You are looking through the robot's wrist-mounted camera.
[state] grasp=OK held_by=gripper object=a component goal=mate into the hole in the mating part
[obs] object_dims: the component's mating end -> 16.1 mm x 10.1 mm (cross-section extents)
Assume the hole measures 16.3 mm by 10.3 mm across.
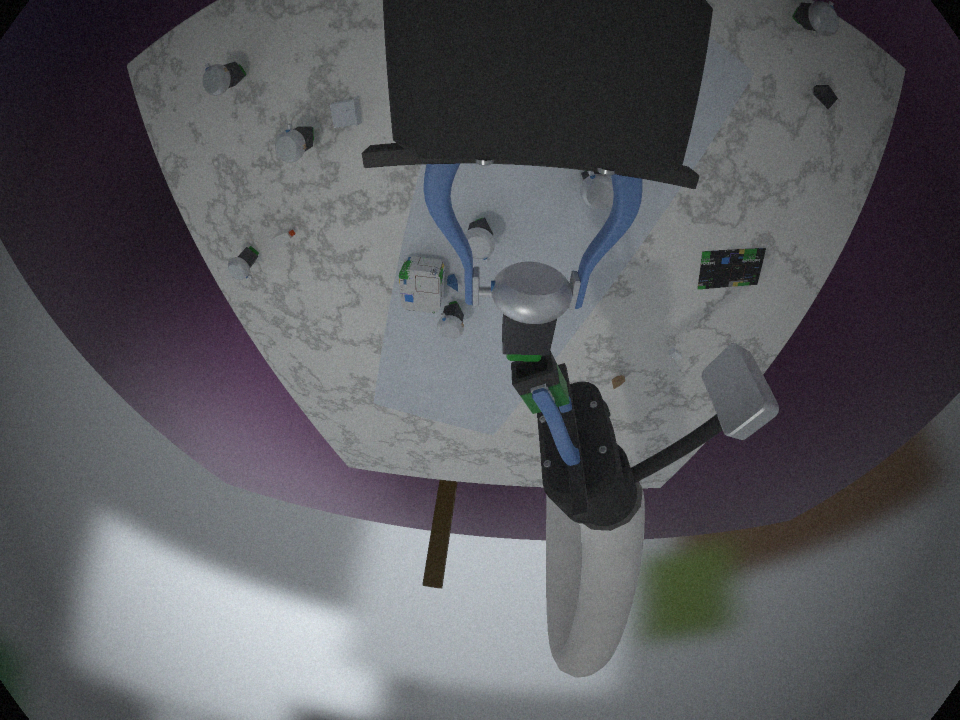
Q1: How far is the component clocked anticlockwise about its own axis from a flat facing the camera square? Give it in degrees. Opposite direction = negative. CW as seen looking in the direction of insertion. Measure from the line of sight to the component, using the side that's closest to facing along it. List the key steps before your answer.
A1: Across its tip, its midline runs from (507, 353) to (539, 354)
Square to the camera, that would run from (507, 351) to (539, 355)
So it's rolled about 9° anticlockwise
Answer: 9

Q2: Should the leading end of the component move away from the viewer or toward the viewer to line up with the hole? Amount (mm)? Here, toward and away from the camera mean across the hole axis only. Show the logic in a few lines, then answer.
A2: Tip at (523, 353), hole at (531, 366)
Gap along the axis ≈ 10.3 mm
Pushed straight in, it lands at (531, 366)
Its miss has a component of 0.0 px toward the viewer
Scale that way ≈ 1.44 px/mm
Offset = 0.0 / 1.44 = 0.0 mm
Answer: 0.0 mm

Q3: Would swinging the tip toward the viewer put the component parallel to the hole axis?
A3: yes

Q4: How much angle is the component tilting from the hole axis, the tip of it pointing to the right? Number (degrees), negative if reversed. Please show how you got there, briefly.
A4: Tip at (523, 353)
30 mm back along its center line: (530, 304)
If it were straight, that would be at (495, 308)
The difference has a component of 30.9 px to the right
At about 2.39 px/mm, that's 30.9 / 2.39 = 12.9 mm
Its rear end leans asin(12.9 / 30) = 25° that way, so its tip points to the left
Answer: -25

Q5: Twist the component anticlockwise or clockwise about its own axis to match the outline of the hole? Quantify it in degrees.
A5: anticlockwise, 1°
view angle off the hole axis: 45°
